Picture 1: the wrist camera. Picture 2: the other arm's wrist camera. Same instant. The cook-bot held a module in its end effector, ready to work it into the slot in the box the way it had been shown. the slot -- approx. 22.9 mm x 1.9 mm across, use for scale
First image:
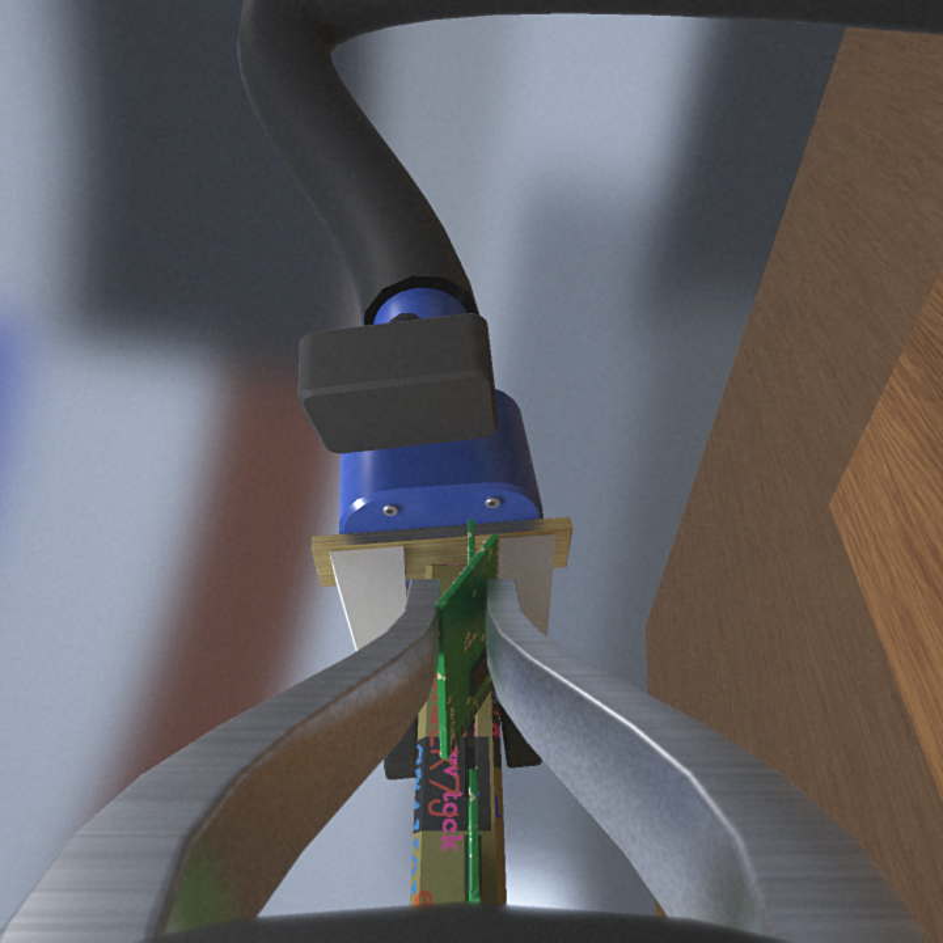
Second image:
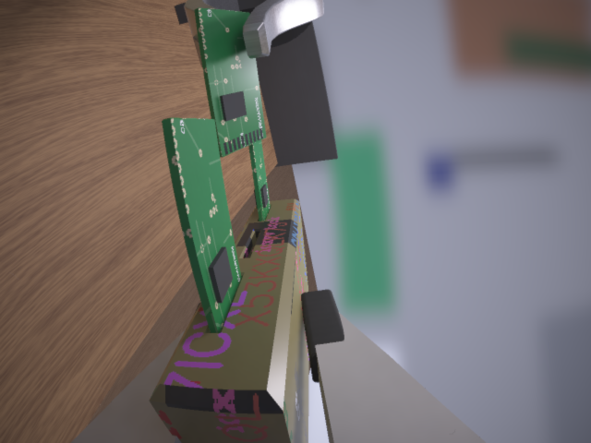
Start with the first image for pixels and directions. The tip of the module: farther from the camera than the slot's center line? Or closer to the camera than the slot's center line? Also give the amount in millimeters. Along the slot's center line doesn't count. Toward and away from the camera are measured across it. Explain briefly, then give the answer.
The first image: leading end at (469, 719), slot at (471, 748)
The second image: leading end at (244, 146), slot at (251, 241)
Let g be the gap along the axis, d the offset away from the first image's camera, and s the offset to the right in the first image
s ≈ -0.6 mm
In the first image it looks 6.0 mm out along the axis: 0.42 g + 0.91 d = 6.0
In the second image it looks 29.9 mm out along the axis: 0.93 g - 0.34 d + 0.09 s = 29.9
Solving: g = 29.6 mm, d = -7.1 mm
=> Closer, 7.1 mm
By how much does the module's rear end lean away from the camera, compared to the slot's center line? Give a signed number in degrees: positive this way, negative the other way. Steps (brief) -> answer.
If it were straight, the module would be seen about 27° from end-on
It's seen about 37° from end-on
Its rear end leans 37 - 27 = 10° farther from the camera, so its leading end points closer to the camera
=> +10
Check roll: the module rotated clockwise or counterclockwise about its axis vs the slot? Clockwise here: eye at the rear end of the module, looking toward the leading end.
Clockwise
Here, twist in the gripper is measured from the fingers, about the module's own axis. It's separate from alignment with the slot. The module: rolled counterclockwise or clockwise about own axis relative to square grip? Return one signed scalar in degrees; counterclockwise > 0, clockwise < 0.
-28
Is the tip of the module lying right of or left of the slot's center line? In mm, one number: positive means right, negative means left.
-0.6
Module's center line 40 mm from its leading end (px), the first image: (469, 583)
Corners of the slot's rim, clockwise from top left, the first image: (467, 706), (474, 706), (475, 794), (467, 794)
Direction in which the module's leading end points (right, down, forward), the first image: [0.01, 0.83, 0.55]
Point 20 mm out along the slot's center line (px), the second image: (241, 179)
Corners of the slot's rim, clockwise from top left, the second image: (254, 229), (260, 229), (248, 256), (241, 257)
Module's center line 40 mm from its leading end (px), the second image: (225, 22)
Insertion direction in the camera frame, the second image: [0.11, 0.94, 0.32]
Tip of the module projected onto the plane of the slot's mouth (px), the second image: (257, 233)
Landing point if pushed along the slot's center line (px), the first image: (468, 776)
